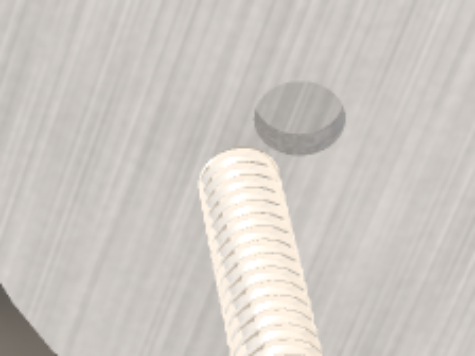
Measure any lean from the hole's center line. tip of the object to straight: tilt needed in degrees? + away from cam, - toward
+3°

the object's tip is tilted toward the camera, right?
yes

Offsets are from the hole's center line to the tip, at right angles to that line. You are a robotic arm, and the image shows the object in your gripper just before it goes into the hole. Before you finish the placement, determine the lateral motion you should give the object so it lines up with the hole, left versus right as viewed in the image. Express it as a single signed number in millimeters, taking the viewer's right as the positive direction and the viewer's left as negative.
+3.8 mm

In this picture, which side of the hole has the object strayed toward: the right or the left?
It has strayed toward the left.

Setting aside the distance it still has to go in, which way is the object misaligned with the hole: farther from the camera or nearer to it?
Farther

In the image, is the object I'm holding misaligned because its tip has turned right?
No

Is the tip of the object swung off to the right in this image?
No.
